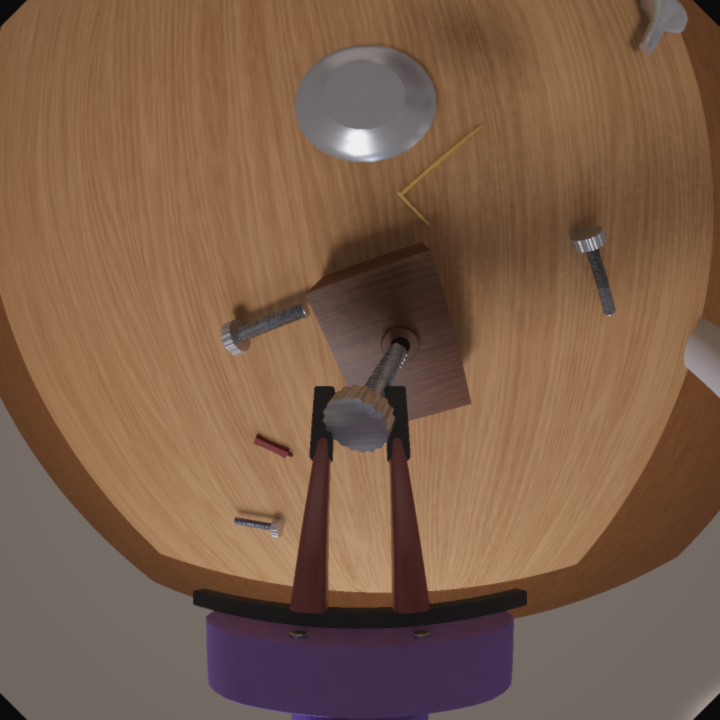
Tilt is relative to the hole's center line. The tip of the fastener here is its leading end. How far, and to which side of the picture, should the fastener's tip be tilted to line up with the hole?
14.3° to the left

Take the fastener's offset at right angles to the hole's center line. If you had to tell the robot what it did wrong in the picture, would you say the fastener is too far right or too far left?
I'd say it's too far left.
